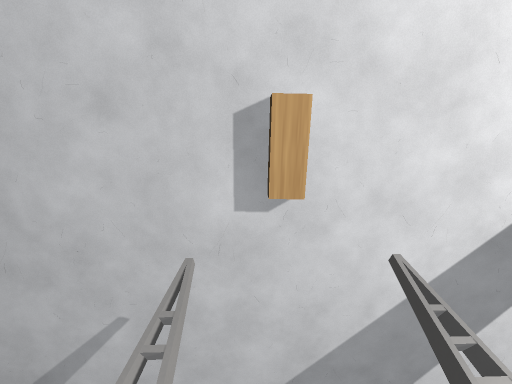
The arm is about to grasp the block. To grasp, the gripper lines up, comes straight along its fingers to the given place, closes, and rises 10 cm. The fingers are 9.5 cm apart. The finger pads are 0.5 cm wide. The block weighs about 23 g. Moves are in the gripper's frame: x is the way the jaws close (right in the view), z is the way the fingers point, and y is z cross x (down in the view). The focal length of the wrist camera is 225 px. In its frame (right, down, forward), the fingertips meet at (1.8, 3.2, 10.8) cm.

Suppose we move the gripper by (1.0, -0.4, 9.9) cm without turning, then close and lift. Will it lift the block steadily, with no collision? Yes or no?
Yes

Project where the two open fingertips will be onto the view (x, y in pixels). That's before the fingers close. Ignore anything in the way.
(227, 149) and (345, 148)

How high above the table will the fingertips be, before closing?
0.6 cm

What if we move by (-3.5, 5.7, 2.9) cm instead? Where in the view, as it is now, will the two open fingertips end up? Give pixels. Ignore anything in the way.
(167, 271) and (295, 268)
